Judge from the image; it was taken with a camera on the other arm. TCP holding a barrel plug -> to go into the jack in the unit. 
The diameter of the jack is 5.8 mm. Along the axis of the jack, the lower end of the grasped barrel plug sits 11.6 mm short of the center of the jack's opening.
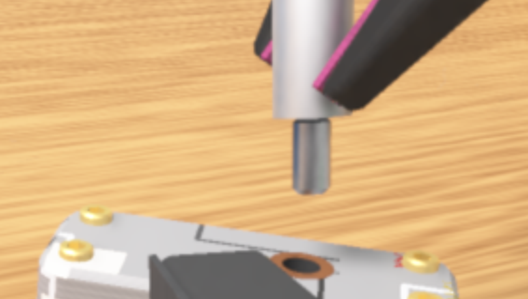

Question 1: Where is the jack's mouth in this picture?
[301, 265]
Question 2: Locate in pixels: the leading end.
[311, 193]
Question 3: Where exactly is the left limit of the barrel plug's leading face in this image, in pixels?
[297, 193]
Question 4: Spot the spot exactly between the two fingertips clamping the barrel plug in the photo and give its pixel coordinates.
[300, 81]
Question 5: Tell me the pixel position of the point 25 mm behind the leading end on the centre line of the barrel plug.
[313, 14]
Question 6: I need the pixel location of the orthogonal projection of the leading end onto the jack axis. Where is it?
[314, 193]
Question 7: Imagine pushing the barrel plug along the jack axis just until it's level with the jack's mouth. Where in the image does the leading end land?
[297, 266]
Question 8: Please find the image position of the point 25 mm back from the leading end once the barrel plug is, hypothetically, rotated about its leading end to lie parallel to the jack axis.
[343, 19]
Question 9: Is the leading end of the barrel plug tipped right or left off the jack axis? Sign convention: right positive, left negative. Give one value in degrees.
10
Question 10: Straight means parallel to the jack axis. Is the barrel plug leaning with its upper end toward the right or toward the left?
Its upper end is leaning toward the left.
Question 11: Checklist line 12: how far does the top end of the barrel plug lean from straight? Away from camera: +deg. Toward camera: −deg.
13°
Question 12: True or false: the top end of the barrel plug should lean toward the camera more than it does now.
True
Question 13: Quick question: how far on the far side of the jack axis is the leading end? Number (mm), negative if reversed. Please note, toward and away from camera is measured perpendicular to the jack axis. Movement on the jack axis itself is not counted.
-0.4
